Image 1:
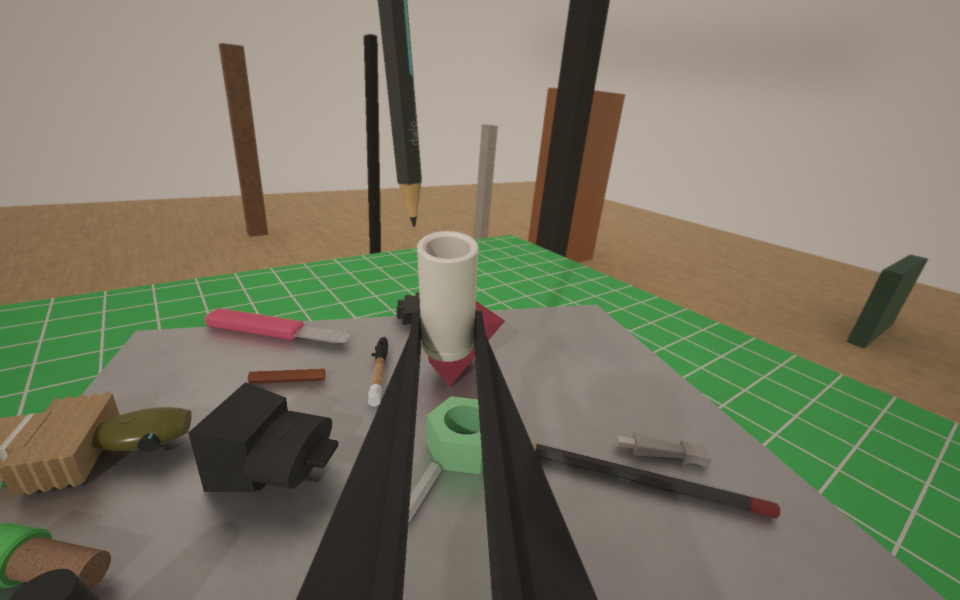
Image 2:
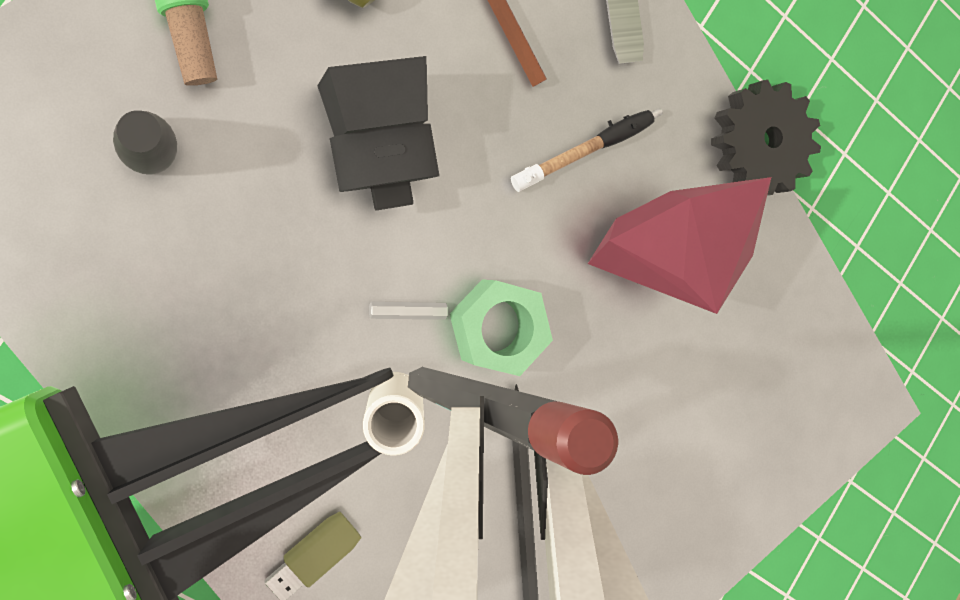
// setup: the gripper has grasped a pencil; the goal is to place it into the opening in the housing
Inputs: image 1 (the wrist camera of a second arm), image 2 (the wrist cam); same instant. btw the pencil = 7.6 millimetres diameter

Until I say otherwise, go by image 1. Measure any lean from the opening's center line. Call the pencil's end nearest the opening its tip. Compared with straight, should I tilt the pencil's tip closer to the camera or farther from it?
Farther from the camera.

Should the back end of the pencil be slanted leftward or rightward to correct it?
It should be slanted rightward.

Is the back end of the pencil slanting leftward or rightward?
It slants leftward.

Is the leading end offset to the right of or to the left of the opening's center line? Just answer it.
left

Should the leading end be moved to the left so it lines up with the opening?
no

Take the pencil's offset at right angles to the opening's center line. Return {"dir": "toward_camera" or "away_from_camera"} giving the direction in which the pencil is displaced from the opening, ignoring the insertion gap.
{"dir": "away_from_camera"}
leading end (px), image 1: (414, 226)
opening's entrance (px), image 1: (447, 245)
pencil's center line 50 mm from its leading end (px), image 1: (395, 27)
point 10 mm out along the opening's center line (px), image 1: (447, 212)
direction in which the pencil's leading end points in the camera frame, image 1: [0.02, 0.89, 0.46]
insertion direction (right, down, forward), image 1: [-0.05, 0.79, 0.61]
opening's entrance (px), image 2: (393, 425)
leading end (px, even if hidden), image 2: (413, 378)
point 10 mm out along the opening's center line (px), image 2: (393, 434)
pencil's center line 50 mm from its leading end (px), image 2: (446, 390)
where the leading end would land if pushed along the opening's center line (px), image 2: (413, 378)
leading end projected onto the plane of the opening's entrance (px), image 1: (414, 227)

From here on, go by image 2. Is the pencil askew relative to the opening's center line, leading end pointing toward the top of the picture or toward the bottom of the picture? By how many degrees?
down, 7°

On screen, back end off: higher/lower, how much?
Higher, 7°
